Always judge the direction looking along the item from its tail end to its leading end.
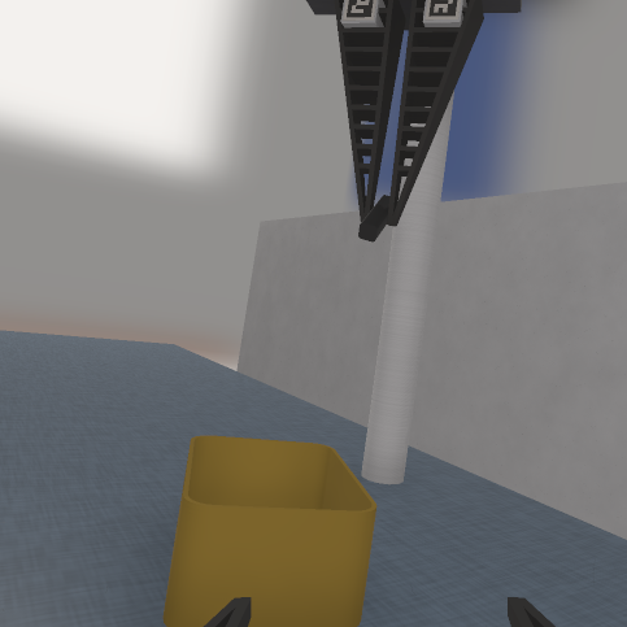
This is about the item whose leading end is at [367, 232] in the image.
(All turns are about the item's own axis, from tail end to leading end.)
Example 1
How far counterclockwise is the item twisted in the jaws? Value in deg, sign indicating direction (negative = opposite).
+11

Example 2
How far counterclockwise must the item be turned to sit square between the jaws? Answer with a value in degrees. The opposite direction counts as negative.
-11
